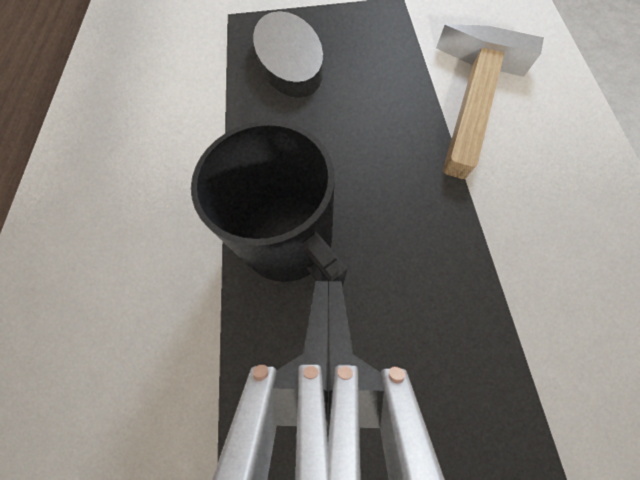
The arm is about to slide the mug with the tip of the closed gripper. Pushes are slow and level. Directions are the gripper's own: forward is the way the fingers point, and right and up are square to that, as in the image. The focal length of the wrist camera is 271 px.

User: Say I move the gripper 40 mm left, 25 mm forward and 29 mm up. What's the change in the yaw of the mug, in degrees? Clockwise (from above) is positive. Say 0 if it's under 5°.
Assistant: 23

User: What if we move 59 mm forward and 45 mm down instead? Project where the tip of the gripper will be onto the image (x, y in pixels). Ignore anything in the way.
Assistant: [328, 303]

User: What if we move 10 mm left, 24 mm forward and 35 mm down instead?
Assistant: [312, 320]

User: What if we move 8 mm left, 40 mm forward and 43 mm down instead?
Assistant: [317, 316]

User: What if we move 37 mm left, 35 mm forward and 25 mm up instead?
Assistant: [268, 227]
